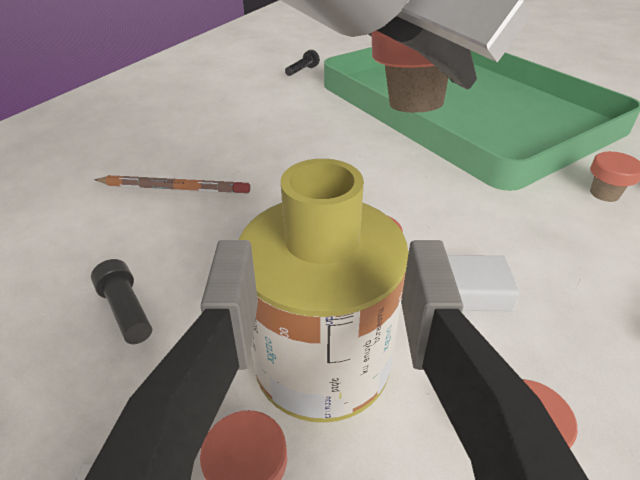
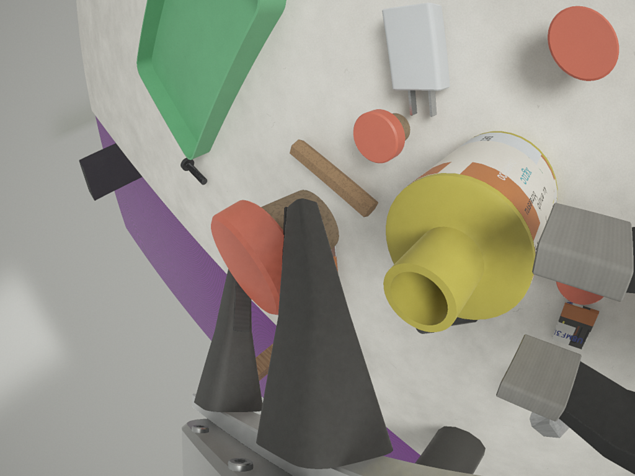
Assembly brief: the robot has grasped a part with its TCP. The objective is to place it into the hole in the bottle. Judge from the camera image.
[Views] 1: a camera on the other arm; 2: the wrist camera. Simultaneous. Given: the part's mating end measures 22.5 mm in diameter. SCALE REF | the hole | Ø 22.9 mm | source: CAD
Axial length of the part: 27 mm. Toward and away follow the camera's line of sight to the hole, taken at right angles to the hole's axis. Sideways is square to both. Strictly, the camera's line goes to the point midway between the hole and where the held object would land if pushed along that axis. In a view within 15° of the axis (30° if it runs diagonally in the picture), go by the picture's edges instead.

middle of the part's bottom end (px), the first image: [416, 103]
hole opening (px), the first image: [322, 180]
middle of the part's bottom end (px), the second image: [315, 219]
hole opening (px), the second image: [418, 299]
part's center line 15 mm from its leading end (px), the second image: [275, 245]
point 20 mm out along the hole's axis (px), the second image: [386, 337]
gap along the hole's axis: 17.5 mm
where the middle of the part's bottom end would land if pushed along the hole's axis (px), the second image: [351, 196]
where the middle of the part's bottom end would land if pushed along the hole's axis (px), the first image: [410, 145]
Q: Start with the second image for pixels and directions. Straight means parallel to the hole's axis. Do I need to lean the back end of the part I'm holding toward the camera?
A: Yes.
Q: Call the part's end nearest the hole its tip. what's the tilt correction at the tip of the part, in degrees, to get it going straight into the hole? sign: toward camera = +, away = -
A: -7.9°
